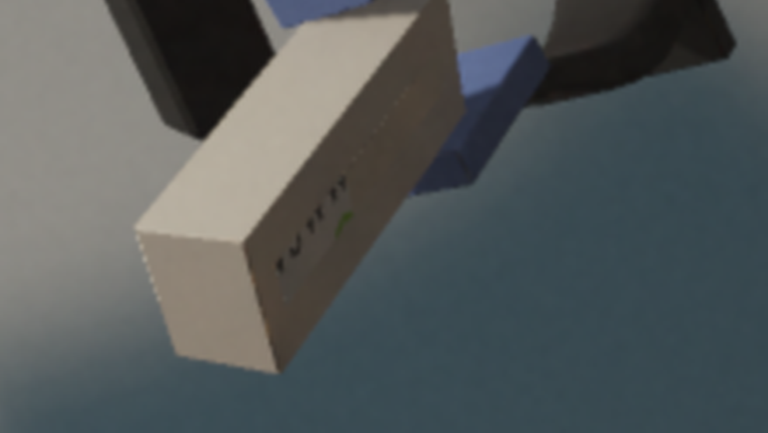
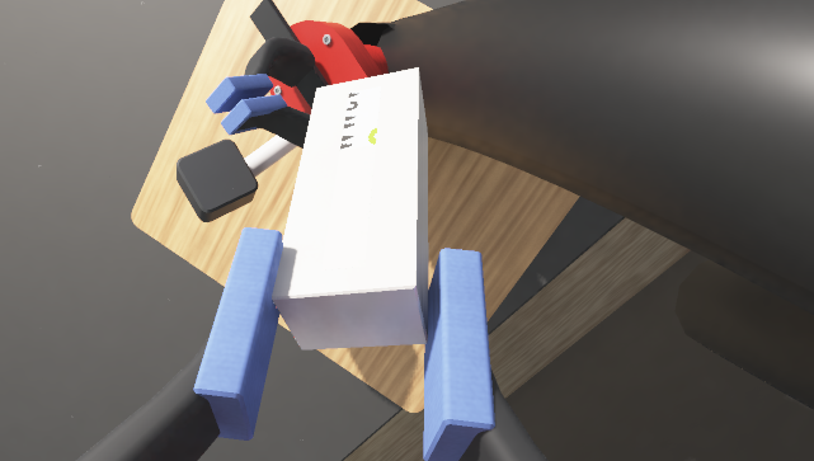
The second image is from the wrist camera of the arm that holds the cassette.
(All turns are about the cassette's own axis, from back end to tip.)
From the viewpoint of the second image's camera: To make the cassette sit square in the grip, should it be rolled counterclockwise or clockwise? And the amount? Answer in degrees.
clockwise, 17.2°
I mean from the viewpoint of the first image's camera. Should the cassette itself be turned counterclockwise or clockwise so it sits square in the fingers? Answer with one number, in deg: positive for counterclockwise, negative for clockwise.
17.2
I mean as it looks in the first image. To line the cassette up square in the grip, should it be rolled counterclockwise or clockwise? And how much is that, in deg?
counterclockwise, 17.2°
